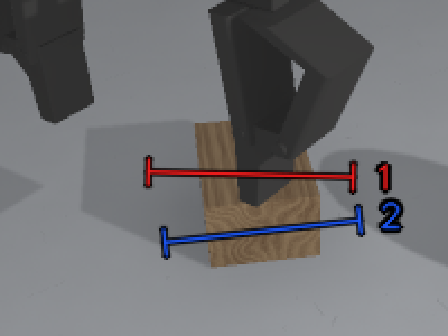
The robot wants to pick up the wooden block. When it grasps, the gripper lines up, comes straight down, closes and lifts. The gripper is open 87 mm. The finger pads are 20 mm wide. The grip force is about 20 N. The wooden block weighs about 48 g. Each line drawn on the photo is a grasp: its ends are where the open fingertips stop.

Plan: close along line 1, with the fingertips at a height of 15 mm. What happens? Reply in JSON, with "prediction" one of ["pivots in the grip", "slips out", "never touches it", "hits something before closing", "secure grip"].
{"prediction": "secure grip"}
